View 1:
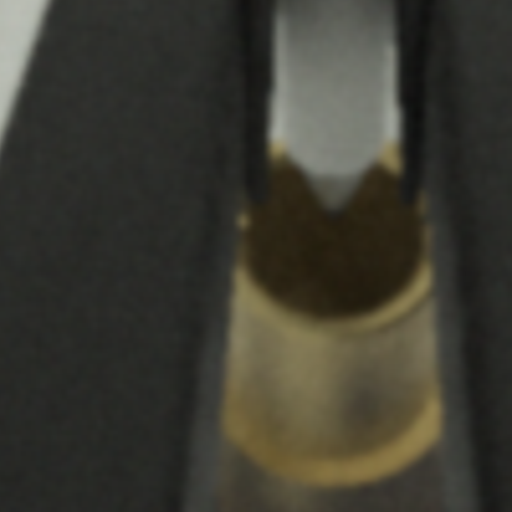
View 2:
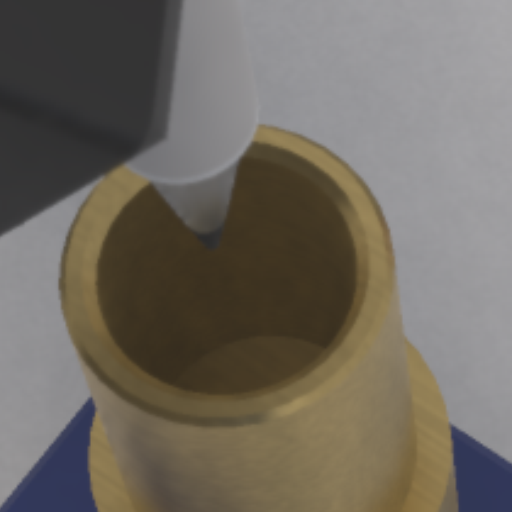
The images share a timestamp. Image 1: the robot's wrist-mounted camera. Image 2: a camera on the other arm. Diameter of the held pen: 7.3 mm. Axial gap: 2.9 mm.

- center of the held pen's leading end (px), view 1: (333, 216)
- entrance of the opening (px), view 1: (333, 229)
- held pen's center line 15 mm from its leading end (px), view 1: (334, 120)
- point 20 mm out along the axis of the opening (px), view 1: (334, 101)
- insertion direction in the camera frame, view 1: [-0.01, 0.52, 0.85]
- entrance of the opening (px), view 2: (224, 267)
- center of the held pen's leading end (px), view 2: (211, 243)
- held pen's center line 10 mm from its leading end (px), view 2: (190, 153)
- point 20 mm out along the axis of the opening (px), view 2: (179, 82)
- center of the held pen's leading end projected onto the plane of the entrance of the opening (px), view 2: (217, 267)
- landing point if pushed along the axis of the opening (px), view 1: (333, 233)
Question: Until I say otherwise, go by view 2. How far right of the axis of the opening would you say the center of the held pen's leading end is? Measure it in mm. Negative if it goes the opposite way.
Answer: -0.3
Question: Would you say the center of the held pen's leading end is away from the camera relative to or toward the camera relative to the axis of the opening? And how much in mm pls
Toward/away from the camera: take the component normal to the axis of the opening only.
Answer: 0.1 mm away
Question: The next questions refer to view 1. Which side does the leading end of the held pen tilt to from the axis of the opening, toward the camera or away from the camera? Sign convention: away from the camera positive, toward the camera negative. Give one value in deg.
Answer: 0
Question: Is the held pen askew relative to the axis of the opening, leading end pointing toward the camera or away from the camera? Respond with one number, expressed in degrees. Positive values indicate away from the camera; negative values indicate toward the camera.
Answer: 0
